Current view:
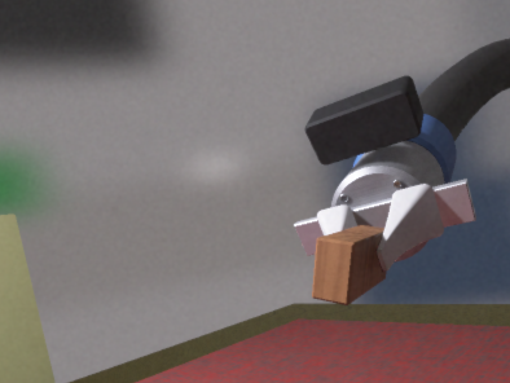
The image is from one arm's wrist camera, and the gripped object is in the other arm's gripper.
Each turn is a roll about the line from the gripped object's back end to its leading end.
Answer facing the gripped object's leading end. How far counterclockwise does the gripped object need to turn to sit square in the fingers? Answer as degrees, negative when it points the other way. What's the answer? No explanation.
19.5

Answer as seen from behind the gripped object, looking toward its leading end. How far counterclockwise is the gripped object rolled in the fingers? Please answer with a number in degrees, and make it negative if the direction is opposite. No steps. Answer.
19.5

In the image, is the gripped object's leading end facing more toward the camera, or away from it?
toward

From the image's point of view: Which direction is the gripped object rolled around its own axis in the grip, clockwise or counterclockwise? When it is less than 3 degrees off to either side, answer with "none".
clockwise

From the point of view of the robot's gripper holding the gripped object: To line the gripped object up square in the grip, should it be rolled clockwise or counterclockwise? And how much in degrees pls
19.5 degrees clockwise
